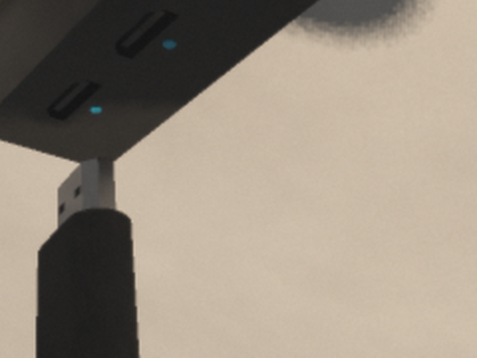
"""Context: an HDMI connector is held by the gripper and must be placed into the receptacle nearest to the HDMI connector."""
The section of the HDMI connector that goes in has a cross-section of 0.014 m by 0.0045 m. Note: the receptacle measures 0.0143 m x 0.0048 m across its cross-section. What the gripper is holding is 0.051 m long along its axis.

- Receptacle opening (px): [71, 100]
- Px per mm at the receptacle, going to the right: 5.6
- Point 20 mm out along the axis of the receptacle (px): [66, 210]
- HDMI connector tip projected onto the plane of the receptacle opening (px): [84, 78]
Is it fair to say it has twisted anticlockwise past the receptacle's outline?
Yes
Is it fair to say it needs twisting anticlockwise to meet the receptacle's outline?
No
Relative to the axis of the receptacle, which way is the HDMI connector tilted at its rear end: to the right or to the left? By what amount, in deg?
Right, 2°
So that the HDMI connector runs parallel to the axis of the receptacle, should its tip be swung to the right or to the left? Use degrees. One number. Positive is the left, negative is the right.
-2
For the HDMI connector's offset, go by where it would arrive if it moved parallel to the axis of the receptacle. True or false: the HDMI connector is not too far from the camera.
True
